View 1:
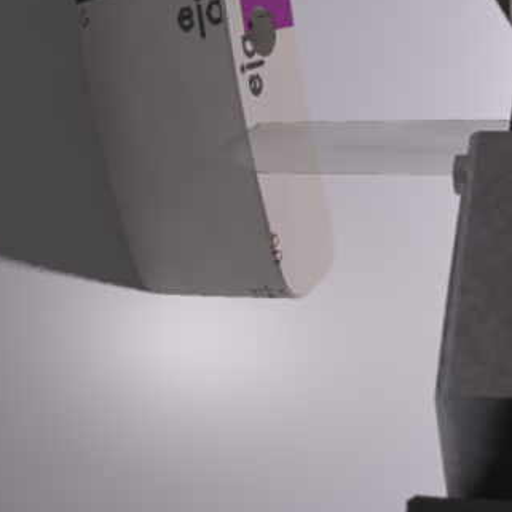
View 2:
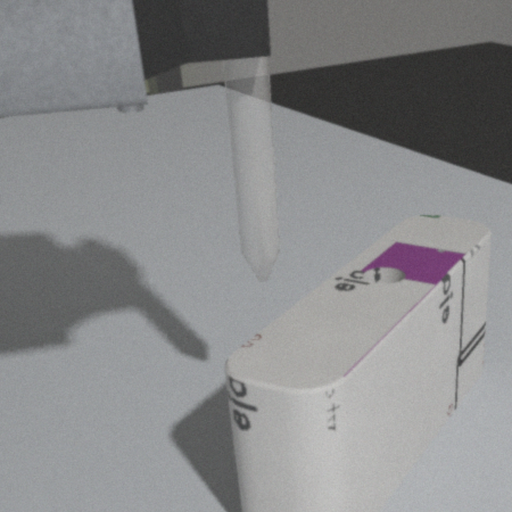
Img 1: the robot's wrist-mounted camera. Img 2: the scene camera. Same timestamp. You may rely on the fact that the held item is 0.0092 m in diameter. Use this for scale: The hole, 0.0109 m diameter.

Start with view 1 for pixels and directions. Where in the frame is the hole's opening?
(262, 31)
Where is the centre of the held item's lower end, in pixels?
(224, 148)
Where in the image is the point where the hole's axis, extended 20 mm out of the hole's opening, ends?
(342, 17)
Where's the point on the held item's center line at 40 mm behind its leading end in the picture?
(428, 147)
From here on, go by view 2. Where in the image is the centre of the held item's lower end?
(262, 279)
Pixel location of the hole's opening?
(384, 275)
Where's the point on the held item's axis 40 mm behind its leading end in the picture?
(249, 114)
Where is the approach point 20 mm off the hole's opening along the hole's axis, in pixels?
(383, 197)
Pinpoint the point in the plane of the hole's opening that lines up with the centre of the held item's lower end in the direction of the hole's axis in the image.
(263, 288)
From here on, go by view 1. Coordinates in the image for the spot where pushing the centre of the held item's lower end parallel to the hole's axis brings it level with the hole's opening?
(215, 149)
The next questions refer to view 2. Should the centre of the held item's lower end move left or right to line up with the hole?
Right
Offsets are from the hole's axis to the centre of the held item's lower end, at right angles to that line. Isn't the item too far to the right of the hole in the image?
No
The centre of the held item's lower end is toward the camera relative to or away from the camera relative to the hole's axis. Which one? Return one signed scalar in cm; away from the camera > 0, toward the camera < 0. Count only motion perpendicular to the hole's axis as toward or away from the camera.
-0.56
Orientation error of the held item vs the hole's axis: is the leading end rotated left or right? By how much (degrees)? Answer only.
Left, 1°
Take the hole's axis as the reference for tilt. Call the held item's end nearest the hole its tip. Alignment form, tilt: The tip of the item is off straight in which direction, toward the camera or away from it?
The tip is off straight by 7° away from the camera.
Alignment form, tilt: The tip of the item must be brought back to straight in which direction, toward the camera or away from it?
The tip must be brought back 7° toward the camera.
